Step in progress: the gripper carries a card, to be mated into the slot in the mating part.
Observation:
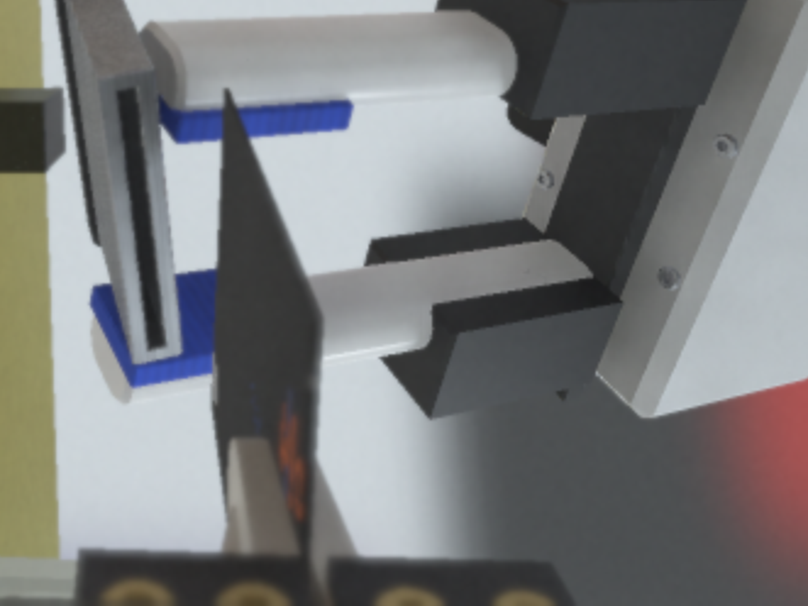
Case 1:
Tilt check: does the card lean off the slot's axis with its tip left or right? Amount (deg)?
5 degrees right
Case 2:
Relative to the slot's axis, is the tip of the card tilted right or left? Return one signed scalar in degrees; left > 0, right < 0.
-5
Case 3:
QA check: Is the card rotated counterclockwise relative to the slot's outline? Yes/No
No
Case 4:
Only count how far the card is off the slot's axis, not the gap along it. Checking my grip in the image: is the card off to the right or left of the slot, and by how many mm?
Right, 10.7 mm
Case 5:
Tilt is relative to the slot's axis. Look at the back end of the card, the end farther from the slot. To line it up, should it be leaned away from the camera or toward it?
Away
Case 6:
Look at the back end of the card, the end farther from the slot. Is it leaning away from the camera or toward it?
Toward it
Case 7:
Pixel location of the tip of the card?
(219, 249)
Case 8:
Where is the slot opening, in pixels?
(143, 229)
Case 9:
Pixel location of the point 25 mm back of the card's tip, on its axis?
(233, 314)
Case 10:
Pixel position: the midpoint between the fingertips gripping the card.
(264, 473)
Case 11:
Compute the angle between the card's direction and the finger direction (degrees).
0
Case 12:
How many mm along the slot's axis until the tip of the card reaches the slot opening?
8.9 mm
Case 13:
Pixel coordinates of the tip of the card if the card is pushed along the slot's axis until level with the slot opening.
(205, 215)
